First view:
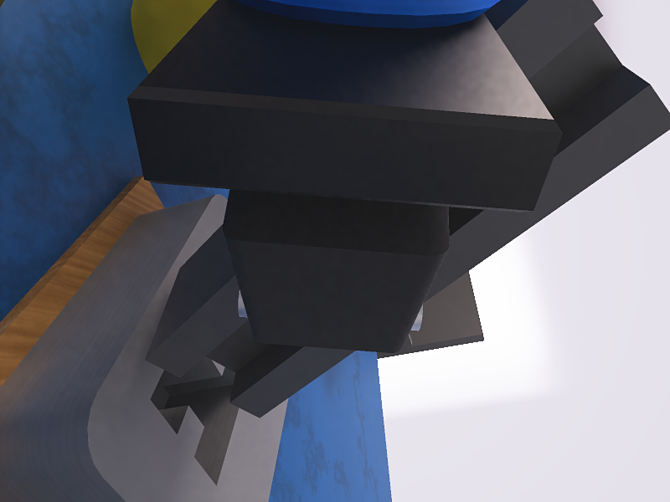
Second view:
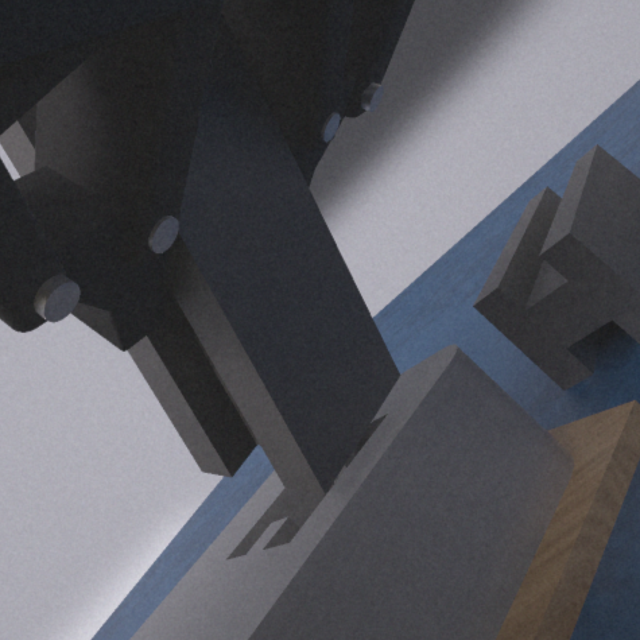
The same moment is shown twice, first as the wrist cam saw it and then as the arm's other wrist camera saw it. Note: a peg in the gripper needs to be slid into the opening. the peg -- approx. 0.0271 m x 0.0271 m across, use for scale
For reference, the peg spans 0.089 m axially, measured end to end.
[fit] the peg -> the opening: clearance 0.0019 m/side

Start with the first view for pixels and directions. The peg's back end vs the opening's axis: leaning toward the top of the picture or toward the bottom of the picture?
up
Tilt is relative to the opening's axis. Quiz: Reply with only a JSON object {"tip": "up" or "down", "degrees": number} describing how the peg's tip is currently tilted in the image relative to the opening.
{"tip": "down", "degrees": 21}
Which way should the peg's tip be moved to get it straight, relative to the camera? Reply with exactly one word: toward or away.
toward
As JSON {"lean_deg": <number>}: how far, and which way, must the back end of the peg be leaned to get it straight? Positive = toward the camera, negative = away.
{"lean_deg": -20}
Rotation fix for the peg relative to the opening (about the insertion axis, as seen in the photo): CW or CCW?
CW
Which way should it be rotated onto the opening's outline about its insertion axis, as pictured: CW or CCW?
CW
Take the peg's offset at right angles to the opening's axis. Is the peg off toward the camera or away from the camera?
toward the camera
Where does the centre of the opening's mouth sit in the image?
(206, 389)
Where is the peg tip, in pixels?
(218, 339)
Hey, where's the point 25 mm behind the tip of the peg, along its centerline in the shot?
(291, 276)
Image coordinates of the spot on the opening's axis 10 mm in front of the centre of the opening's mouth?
(244, 383)
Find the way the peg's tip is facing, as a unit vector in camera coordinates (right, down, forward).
[-0.69, 0.58, 0.44]
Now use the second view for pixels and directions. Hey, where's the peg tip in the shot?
(299, 424)
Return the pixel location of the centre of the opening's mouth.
(304, 489)
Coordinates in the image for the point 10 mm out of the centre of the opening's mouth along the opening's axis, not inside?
(266, 449)
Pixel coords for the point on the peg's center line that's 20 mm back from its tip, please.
(247, 329)
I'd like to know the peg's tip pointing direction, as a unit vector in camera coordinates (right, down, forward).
[0.47, 0.85, 0.23]
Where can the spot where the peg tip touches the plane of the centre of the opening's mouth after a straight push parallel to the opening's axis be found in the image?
(343, 470)
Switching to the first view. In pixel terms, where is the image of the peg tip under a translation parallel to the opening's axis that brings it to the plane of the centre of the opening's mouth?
(176, 347)
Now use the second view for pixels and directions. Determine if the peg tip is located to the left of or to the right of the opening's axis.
right
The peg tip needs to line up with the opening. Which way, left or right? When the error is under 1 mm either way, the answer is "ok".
left
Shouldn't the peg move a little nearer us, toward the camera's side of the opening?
No
